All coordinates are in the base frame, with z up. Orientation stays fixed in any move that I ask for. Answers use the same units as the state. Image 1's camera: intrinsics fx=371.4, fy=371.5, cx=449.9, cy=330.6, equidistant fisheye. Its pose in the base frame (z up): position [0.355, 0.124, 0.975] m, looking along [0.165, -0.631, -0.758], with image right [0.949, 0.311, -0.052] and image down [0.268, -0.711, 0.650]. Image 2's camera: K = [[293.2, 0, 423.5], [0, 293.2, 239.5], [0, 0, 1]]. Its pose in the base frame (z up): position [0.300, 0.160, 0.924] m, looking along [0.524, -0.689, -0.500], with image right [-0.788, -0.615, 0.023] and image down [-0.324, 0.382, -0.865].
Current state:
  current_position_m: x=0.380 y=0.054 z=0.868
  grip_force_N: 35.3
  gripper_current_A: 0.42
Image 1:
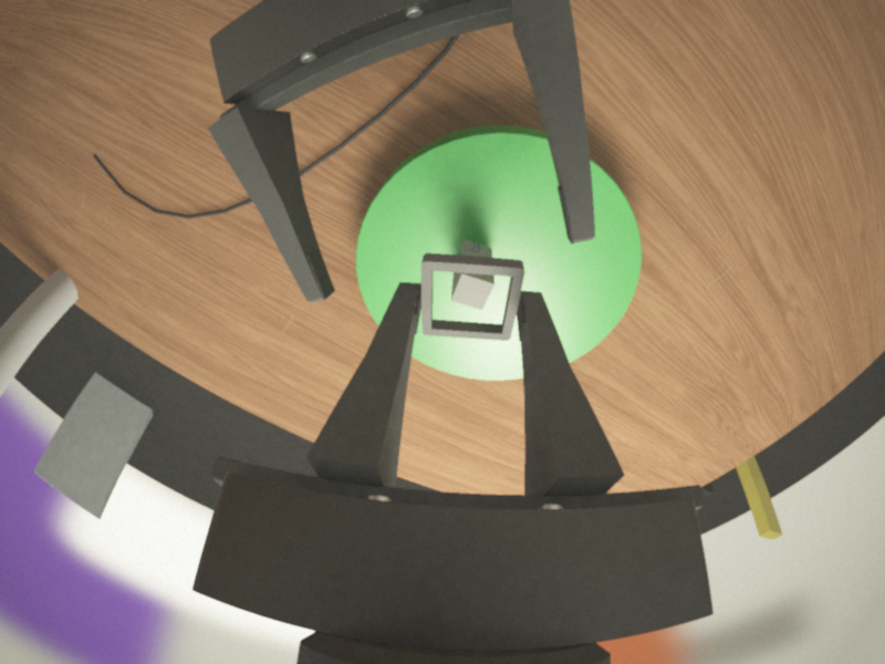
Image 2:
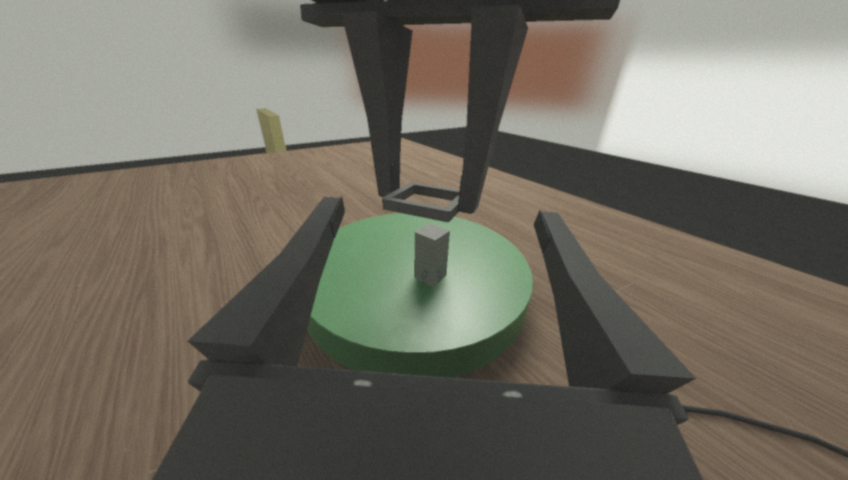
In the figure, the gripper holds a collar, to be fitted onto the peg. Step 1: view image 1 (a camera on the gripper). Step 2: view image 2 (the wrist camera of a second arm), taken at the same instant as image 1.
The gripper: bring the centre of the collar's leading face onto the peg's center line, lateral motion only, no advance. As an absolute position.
x=0.386 y=0.041 z=0.868

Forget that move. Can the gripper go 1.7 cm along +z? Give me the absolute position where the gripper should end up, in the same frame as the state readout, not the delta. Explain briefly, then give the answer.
Now at x=0.380 y=0.054 z=0.868
Move by x=0.000 y=0.000 z=0.017
x: 0.380 + 0.000 = 0.380
y: 0.054 + 0.000 = 0.054
z: 0.868 + 0.017 = 0.885
Answer: x=0.380 y=0.054 z=0.885

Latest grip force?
35.3 N
